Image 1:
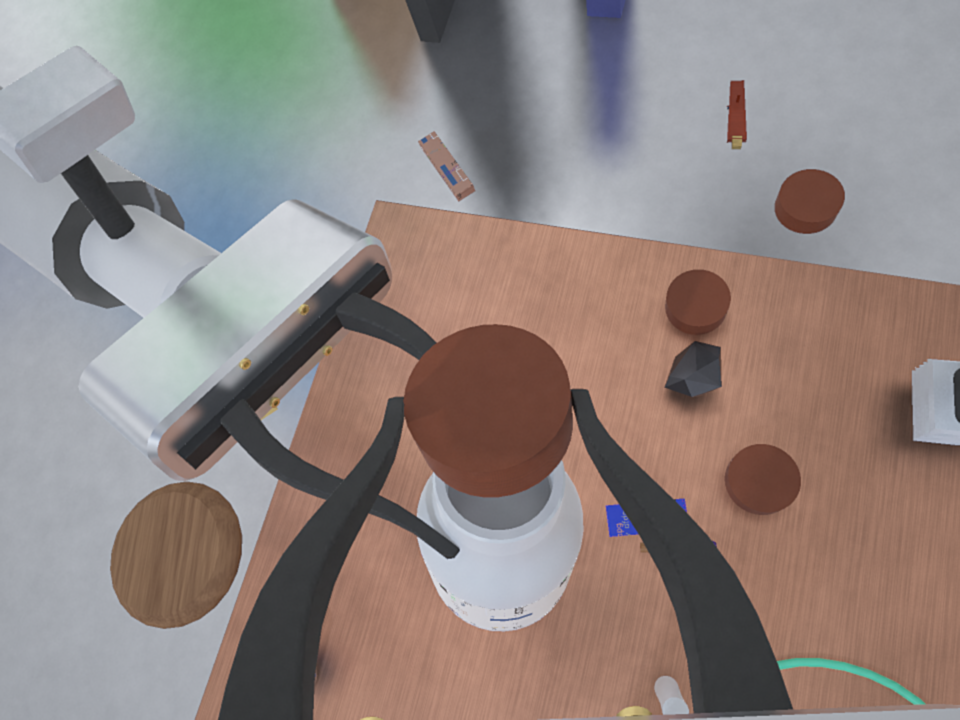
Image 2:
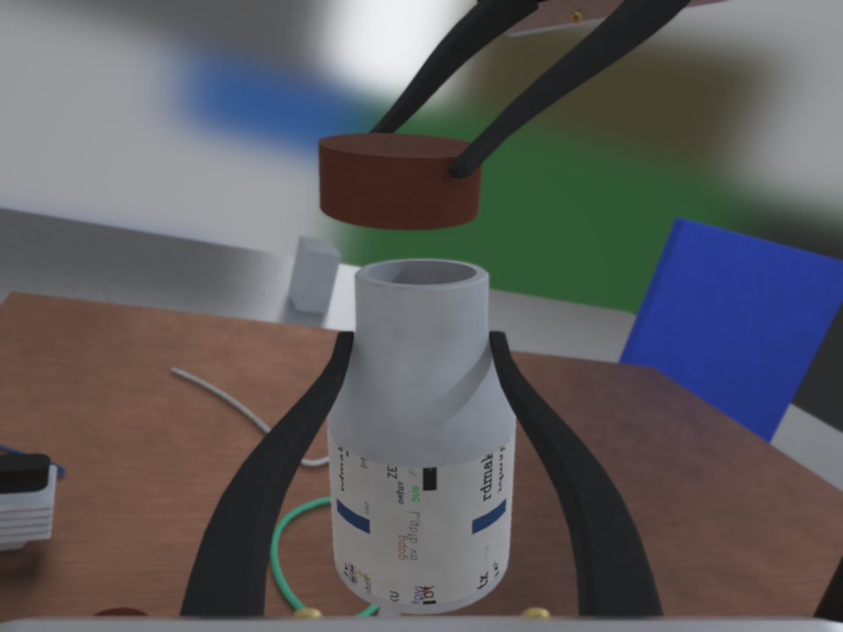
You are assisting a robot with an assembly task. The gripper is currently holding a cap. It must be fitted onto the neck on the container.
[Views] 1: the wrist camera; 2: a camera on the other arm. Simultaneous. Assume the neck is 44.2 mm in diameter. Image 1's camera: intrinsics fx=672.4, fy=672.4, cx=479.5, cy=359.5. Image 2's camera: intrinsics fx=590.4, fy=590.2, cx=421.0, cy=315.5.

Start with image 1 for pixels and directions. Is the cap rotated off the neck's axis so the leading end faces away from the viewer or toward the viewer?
Toward

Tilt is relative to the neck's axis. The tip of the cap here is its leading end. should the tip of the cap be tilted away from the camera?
yes

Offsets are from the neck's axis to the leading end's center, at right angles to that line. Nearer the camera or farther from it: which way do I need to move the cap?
Nearer the camera.

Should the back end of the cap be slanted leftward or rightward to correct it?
It should be slanted rightward.

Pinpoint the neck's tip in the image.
(498, 476)

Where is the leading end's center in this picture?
(494, 423)

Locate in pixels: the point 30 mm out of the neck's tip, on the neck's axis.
(498, 440)

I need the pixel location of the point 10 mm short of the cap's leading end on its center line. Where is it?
(490, 408)

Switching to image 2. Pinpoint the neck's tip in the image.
(421, 271)

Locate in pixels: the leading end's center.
(399, 208)

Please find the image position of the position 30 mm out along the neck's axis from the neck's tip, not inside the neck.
(421, 178)

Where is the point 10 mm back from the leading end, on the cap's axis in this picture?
(400, 175)

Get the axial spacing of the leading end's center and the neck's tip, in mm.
21.2

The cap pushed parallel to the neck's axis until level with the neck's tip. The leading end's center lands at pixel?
(400, 276)

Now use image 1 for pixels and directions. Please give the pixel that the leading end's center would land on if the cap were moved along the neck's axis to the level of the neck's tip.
(495, 449)
